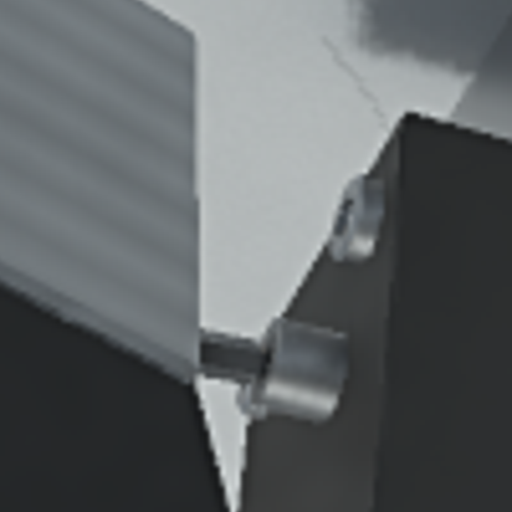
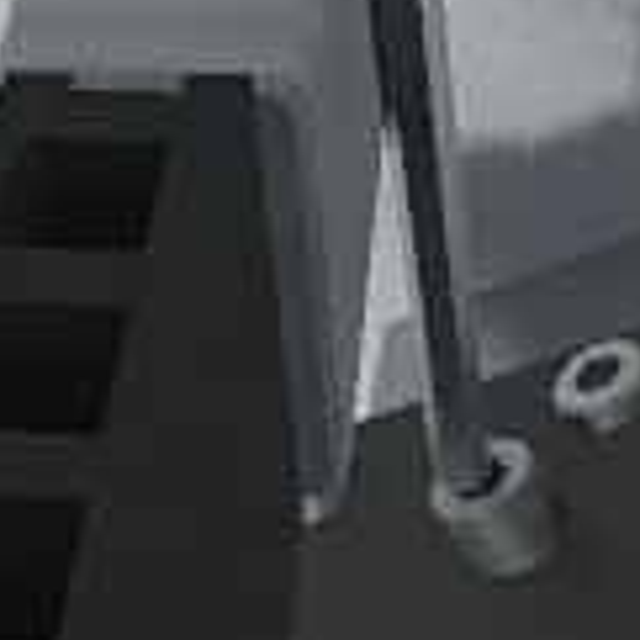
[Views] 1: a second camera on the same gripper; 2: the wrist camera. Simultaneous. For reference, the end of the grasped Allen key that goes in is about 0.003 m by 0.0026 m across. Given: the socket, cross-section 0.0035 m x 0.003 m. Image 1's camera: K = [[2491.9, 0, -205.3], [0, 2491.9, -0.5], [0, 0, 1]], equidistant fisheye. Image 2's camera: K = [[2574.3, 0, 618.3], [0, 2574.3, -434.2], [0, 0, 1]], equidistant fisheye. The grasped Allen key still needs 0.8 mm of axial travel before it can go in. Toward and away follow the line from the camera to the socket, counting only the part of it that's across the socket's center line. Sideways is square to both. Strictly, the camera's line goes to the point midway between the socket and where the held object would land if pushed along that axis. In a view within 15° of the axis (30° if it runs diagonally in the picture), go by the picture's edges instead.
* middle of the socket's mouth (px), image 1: [265, 360]
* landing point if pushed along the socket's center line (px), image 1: [262, 365]
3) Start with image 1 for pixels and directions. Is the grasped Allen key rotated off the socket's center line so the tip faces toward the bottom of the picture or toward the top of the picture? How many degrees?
up, 3°
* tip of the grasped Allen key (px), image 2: [462, 470]
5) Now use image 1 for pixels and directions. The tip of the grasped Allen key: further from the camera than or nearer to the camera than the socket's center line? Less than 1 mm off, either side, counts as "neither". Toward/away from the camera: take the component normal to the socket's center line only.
neither
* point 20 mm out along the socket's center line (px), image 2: [289, 207]
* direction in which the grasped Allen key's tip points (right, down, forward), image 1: [0.79, 0.23, 0.56]
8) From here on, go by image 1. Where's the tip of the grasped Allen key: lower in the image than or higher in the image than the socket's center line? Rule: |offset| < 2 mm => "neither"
neither
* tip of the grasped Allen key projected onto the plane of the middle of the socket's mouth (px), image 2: [469, 481]
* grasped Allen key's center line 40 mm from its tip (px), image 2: [412, 54]
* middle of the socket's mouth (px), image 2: [480, 478]
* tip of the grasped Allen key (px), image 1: [250, 362]
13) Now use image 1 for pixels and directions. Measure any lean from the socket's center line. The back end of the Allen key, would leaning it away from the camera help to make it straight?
Yes
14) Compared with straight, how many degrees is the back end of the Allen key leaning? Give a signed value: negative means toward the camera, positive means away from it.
-34°
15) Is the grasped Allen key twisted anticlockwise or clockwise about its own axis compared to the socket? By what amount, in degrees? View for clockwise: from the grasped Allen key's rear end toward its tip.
Unclear from this view: probably between 20° clockwise and 12° anticlockwise. A closer look or another angle would help.
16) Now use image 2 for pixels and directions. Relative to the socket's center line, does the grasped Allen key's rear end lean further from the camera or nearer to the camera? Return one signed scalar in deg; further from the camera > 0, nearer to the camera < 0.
-33
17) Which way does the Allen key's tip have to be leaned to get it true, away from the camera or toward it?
Toward
